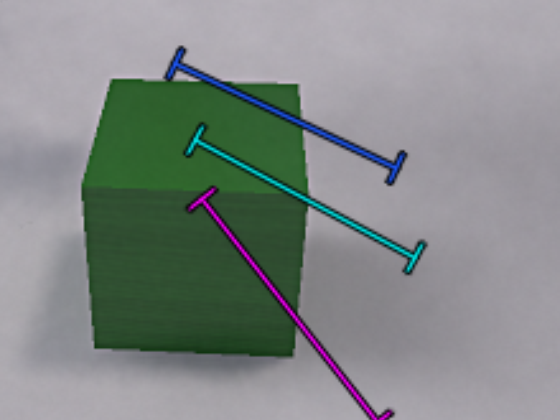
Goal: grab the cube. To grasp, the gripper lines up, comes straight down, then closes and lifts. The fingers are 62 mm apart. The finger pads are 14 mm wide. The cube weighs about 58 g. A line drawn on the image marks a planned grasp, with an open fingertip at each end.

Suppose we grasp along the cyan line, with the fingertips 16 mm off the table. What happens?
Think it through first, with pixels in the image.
Open fingertips: (195, 140) and (414, 257)
Way in: clear.
The fingers overlap it by 24 mm from their tips.
They meet a corner or a slope.
That's too steep for friction to hold.
Answer: It slips out of the fingers as they lift.
